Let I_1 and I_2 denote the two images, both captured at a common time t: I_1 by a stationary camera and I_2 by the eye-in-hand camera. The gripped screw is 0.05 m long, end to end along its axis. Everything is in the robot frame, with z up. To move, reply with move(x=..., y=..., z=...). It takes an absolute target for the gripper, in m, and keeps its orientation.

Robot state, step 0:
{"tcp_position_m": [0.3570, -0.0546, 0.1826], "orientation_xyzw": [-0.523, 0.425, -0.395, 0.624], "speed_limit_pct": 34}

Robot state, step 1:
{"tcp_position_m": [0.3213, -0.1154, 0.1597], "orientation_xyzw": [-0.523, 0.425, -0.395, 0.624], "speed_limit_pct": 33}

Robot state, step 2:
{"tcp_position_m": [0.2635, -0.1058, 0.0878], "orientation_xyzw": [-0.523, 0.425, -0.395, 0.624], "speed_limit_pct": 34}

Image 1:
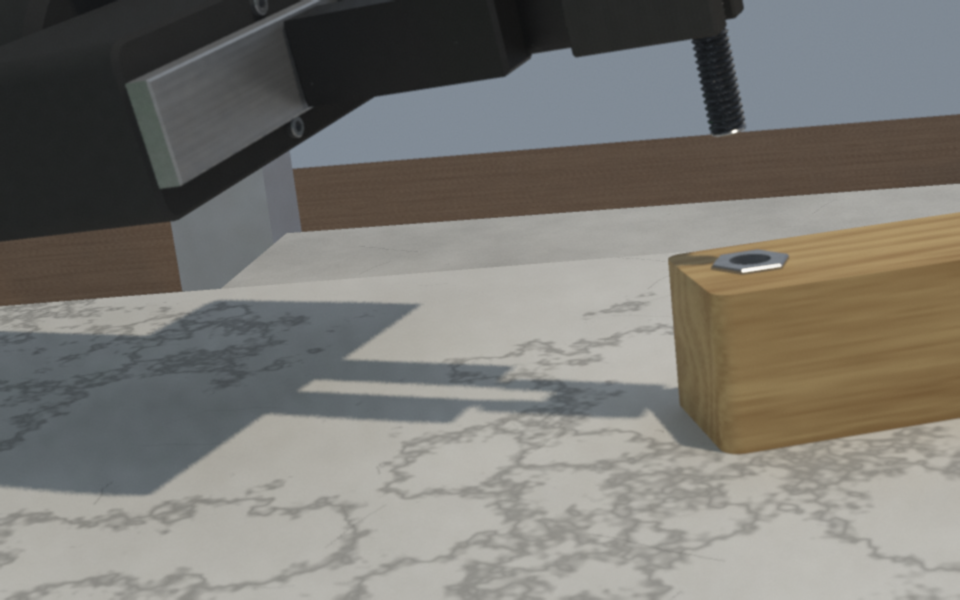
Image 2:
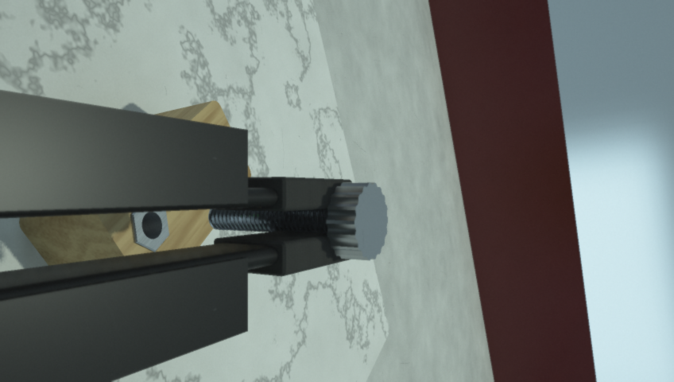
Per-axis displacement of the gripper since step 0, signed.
[-0.0935, -0.0512, -0.0948]

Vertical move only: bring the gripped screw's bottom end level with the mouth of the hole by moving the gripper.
move(x=0.2635, y=-0.1058, z=0.0603)
